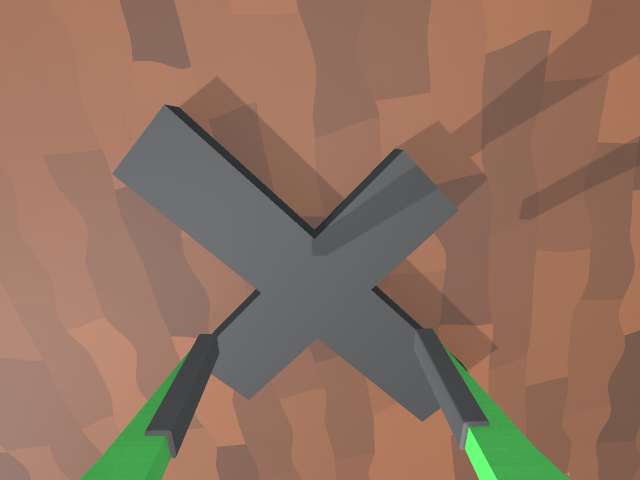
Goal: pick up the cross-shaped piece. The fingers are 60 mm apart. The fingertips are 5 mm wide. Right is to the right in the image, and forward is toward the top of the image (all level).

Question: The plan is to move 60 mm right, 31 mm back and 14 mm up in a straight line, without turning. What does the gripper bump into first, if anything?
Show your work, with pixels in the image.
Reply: Path of the gripper's tip: [316, 341] to [519, 455]
Height above the table: 39 mm to 54 mm
Nothing is in the way.
Answer: Nothing
